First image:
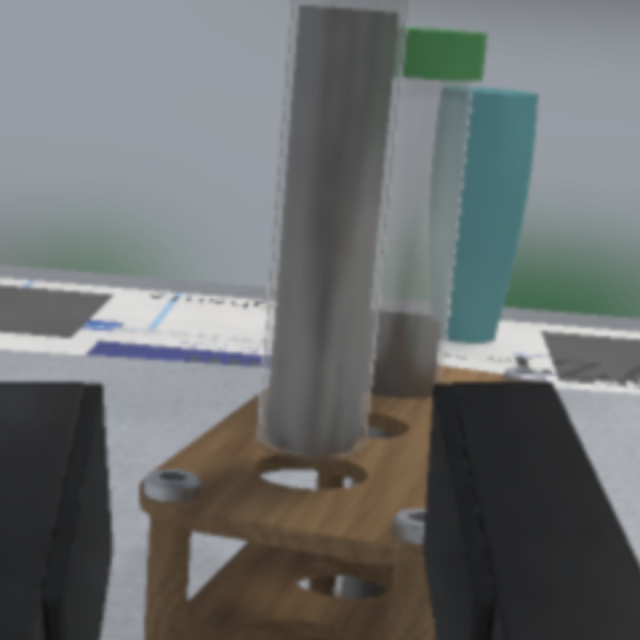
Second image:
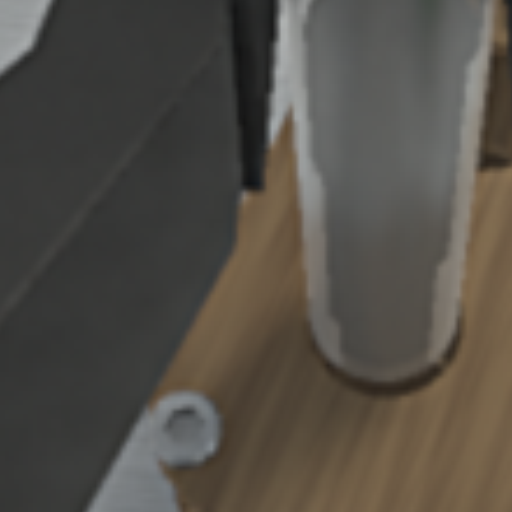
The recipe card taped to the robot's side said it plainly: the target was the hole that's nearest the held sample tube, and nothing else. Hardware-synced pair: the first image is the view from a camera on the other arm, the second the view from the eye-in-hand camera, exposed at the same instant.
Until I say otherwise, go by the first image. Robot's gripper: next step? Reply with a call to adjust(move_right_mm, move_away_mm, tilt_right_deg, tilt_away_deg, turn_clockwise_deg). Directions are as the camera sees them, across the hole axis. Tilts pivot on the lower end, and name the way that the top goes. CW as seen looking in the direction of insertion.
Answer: adjust(0.2, 0.3, 0, 0, 0)
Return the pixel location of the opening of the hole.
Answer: [310, 470]
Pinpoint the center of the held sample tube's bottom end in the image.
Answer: [310, 449]
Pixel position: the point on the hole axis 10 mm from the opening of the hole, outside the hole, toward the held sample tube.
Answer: [316, 392]
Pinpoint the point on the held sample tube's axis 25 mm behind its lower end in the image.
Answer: [328, 245]
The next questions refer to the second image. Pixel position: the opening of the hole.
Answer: [386, 320]
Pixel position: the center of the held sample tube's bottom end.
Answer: [383, 311]
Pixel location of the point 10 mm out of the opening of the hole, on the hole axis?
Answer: [386, 279]
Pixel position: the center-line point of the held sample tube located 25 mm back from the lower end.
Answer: [386, 198]
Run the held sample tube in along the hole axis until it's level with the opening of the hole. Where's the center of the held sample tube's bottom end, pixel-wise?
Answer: [383, 322]
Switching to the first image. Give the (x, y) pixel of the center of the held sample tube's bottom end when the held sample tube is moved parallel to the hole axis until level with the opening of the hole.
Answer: [308, 471]
